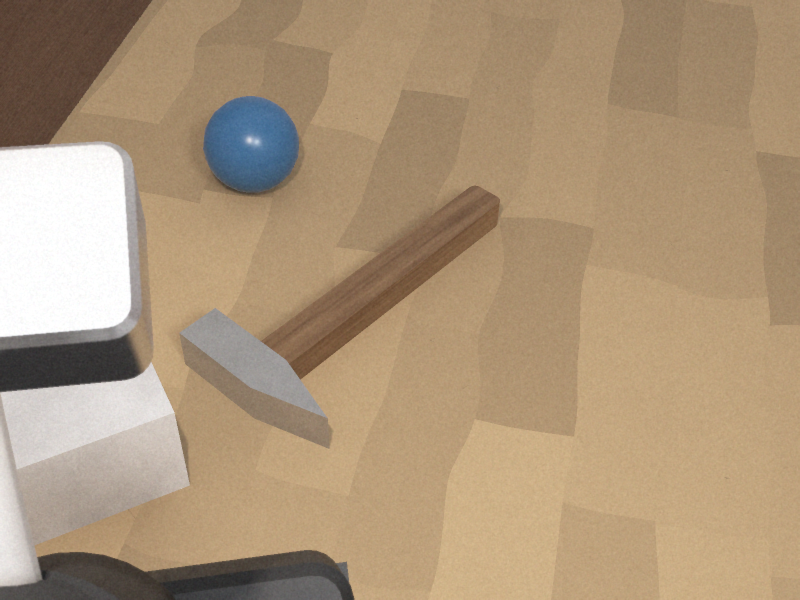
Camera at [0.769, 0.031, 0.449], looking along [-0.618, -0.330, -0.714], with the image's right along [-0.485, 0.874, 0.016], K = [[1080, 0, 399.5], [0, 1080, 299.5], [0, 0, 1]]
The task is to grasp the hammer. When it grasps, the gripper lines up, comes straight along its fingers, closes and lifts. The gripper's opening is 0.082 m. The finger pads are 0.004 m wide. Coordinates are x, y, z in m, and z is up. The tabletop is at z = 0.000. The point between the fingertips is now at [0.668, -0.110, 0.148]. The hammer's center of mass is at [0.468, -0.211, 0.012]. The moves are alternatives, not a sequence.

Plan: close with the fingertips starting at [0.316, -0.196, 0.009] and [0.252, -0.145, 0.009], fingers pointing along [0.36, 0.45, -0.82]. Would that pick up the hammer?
No.

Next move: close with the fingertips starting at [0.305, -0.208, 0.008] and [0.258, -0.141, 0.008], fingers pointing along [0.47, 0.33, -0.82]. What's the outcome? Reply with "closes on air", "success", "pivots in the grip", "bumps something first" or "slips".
closes on air

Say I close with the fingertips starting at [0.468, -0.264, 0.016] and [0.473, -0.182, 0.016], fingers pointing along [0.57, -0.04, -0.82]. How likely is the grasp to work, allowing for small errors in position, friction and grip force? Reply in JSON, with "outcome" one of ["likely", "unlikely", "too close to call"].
{"outcome": "likely"}
